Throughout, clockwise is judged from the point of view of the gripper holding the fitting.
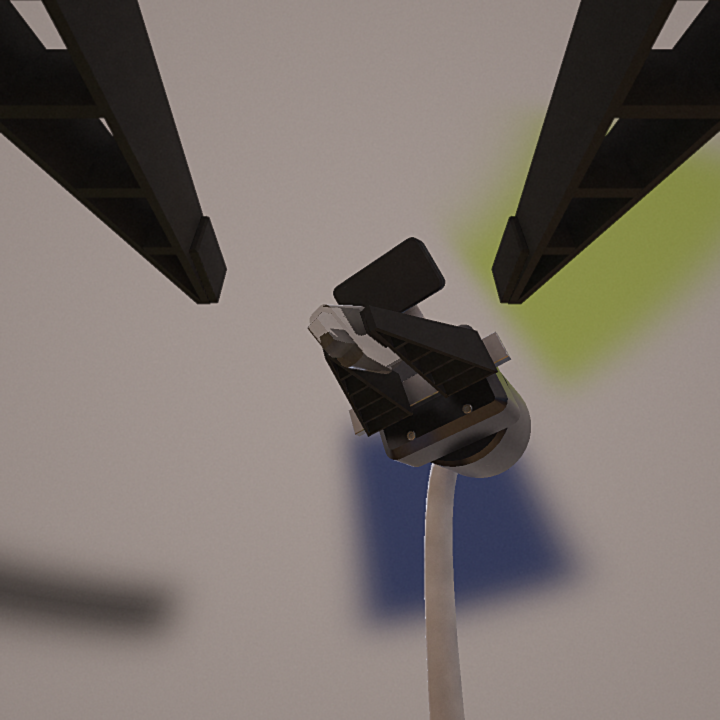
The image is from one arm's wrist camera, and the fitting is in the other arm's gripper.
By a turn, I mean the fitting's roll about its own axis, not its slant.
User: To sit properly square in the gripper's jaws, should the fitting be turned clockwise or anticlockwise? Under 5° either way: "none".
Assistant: anticlockwise
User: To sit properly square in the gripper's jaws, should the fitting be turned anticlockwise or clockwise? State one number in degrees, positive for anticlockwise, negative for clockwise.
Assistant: +13
